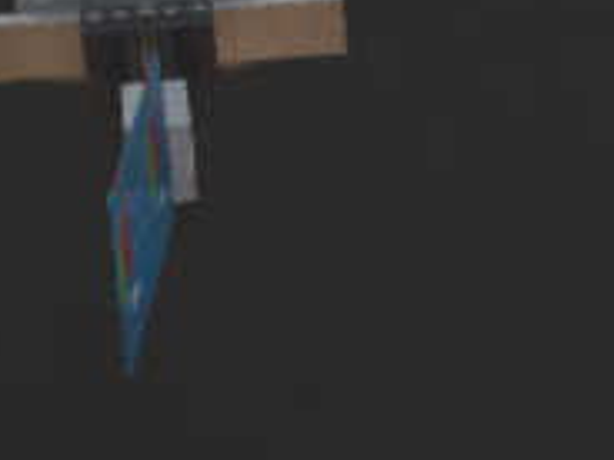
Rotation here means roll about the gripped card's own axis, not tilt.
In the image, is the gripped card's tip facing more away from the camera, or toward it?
toward

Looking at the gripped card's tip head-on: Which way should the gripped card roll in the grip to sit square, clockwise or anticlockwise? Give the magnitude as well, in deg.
0°

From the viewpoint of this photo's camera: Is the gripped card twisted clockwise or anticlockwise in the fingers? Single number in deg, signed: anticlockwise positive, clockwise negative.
0
